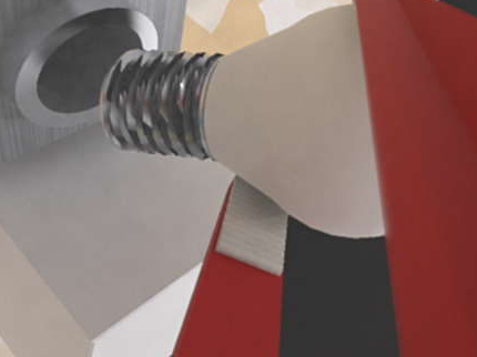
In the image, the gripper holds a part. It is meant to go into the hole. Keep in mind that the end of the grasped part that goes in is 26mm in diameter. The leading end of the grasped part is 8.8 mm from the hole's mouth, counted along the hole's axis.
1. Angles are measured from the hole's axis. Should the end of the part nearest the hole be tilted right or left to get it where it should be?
right
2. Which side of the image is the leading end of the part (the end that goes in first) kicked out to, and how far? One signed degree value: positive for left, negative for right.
34°
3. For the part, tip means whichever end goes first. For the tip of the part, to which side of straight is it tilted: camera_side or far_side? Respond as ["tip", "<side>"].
["tip", "far_side"]
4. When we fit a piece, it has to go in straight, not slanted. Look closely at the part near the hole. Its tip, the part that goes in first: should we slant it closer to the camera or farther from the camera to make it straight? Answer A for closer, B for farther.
A
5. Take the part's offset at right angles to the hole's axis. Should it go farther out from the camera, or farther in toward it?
Farther in toward the camera, 6.3 mm.
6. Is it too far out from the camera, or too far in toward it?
Too far out from the camera, 6.3 mm.
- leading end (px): (131, 99)
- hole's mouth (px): (93, 69)
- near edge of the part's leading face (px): (104, 77)
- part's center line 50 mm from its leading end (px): (328, 116)
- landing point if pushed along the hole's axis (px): (109, 78)
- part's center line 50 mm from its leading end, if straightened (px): (271, 240)
